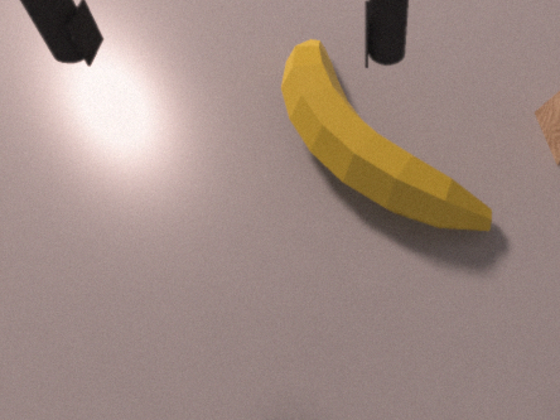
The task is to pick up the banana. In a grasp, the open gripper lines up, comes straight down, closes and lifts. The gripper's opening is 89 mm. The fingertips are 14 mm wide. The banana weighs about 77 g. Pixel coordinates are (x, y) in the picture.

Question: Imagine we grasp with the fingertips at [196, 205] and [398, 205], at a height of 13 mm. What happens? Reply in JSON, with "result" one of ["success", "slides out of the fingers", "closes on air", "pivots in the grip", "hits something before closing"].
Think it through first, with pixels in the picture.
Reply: Way in: a finger hits the banana at [399, 176].
Answer: {"result": "hits something before closing"}
